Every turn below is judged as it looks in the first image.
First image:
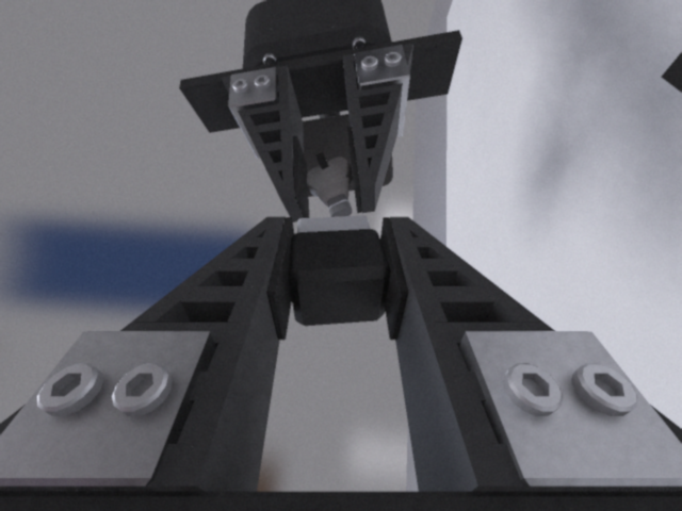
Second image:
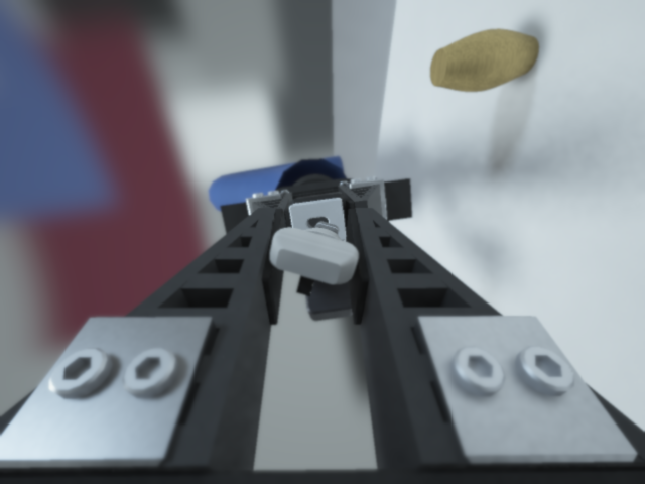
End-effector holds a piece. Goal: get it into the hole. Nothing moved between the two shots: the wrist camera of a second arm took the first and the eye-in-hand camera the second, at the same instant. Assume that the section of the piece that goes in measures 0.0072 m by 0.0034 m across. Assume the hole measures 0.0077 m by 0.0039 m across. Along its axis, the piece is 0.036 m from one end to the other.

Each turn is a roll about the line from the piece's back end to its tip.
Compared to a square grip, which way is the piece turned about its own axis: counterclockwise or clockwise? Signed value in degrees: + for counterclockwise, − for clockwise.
14

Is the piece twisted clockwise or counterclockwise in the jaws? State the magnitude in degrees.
counterclockwise, 14°
